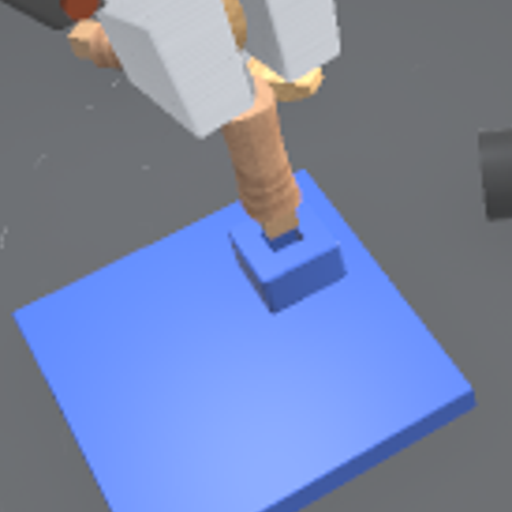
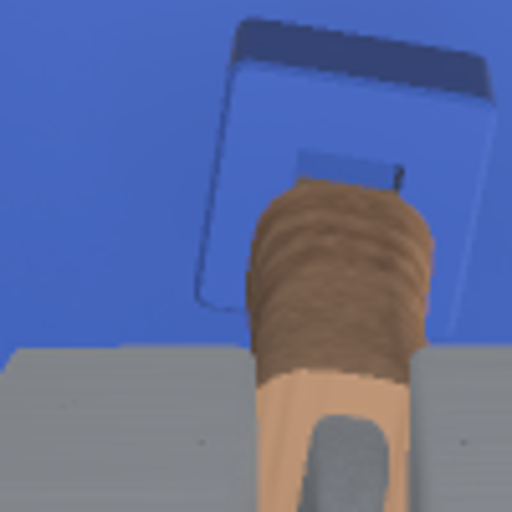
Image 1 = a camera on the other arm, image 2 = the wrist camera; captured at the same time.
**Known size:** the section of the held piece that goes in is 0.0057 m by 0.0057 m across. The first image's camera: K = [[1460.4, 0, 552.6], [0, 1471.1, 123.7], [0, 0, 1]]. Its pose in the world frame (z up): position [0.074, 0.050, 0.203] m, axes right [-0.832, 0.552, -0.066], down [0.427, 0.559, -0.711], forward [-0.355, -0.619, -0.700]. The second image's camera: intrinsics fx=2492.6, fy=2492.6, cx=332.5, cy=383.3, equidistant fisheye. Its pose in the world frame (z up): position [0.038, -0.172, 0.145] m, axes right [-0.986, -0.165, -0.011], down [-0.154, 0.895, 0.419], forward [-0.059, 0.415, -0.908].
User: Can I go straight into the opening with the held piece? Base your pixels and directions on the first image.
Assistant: Yes. It's lined up and straight, so guide it straight in.
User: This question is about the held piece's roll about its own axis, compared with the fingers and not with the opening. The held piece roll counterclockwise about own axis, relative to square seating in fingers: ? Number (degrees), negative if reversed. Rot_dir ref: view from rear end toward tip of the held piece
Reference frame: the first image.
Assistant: -9
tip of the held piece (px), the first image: [278, 223]
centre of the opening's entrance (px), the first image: [282, 236]
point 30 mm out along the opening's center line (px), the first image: [245, 111]
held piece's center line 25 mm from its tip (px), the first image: [247, 118]
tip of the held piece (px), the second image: [340, 229]
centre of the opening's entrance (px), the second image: [343, 207]
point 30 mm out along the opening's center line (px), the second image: [338, 442]
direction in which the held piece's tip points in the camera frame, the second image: [0.01, -0.42, 0.91]
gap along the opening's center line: 3.5 mm
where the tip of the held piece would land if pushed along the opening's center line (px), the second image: [340, 207]
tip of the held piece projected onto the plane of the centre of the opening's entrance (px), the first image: [281, 236]
